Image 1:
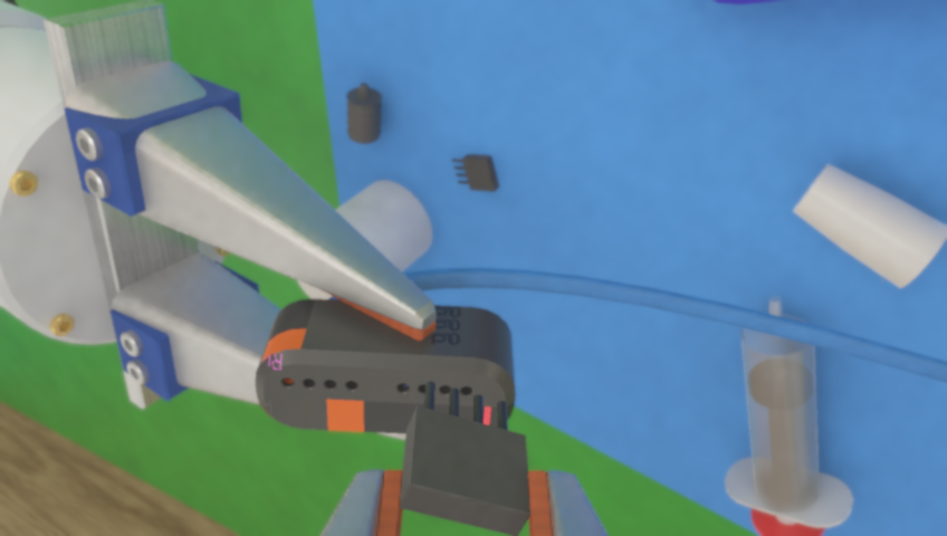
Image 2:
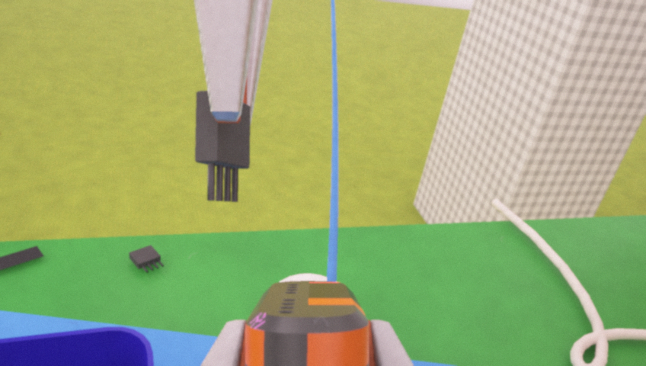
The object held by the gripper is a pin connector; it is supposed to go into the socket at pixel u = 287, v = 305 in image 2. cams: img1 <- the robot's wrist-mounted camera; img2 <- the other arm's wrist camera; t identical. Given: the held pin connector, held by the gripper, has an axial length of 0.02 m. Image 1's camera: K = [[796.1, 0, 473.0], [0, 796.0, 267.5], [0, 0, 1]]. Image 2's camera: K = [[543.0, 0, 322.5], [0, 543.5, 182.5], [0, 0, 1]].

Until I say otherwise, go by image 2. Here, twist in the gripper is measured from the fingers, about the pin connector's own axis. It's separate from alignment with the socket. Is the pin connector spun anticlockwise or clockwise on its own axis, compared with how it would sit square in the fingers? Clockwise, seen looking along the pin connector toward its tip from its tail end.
Clockwise
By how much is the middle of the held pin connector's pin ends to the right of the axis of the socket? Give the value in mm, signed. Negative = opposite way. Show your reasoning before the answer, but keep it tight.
Tip at (223, 201), socket at (287, 305)
Gap along the axis ≈ 16.3 mm
Pushed straight in, it lands at (222, 285)
Its miss has a component of 65.0 px to the left
Scale that way ≈ 5.82 px/mm
Offset = 65.0 / 5.82 = 11.2 mm
Answer: -11.2
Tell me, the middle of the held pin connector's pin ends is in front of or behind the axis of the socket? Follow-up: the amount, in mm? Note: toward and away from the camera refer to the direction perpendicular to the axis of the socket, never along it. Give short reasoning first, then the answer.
Image 2: tip at (223, 201), socket at (287, 305)
Image 1: tip at (466, 394), socket at (319, 384)
Let g be the gap along the axis, d the offset away from image 2's camera, and s the offset to the right in image 2
s ≈ -11.2 mm
In image 2 it looks 20.0 mm out along the axis: 0.99 g + 0.16 d + 0.01 s = 20.0
In image 1 it looks 19.9 mm across the axis (right is positive): 0.95 d + 0.33 s = 19.9
Solving: g = 16.3 mm, d = 24.8 mm
Answer: 24.8 mm behind
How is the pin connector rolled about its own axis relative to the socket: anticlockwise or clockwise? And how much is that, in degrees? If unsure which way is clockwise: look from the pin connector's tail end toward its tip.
17° clockwise
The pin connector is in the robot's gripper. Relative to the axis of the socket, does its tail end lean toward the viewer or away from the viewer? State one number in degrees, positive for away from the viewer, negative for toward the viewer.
0
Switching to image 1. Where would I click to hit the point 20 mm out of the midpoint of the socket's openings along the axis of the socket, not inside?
(296, 477)
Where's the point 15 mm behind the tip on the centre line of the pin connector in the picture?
(465, 477)
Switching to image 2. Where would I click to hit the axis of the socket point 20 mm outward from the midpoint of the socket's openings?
(288, 174)
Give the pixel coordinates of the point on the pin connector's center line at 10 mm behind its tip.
(224, 150)
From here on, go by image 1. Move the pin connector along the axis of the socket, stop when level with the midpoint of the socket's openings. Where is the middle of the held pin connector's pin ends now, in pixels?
(467, 324)
